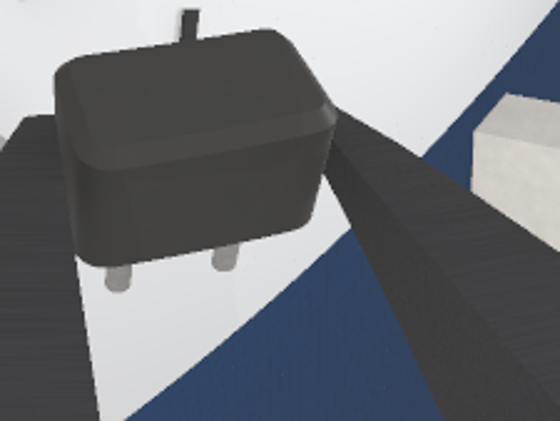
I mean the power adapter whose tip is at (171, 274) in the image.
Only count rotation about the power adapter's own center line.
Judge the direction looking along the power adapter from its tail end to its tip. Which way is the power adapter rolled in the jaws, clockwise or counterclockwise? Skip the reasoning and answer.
Counterclockwise
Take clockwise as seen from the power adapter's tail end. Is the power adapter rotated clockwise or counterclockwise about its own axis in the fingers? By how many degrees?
8.0° counterclockwise
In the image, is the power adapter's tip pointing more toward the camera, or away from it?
Away
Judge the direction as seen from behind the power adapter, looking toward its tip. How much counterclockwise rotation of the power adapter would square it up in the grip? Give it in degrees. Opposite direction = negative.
-8.0
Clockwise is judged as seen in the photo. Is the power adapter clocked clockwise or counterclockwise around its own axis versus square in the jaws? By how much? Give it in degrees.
8.0° counterclockwise
